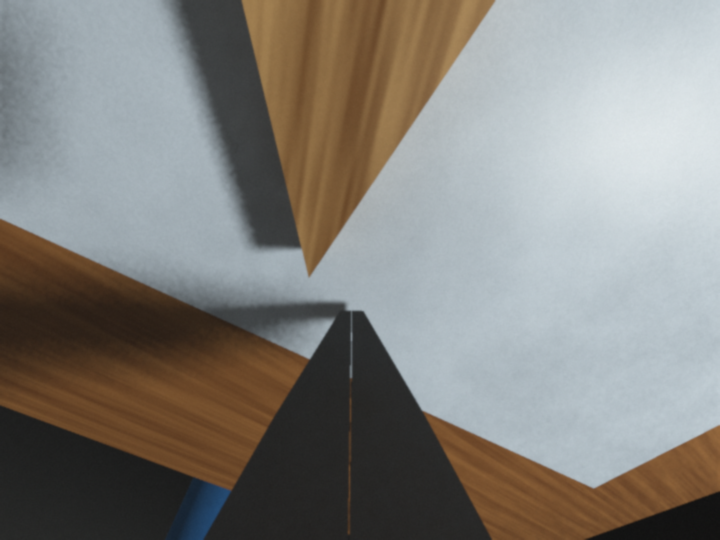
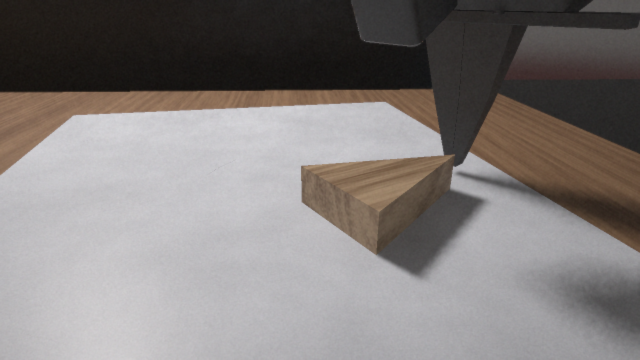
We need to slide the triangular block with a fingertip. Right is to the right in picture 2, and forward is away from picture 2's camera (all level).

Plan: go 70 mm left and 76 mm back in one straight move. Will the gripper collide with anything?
Yes.
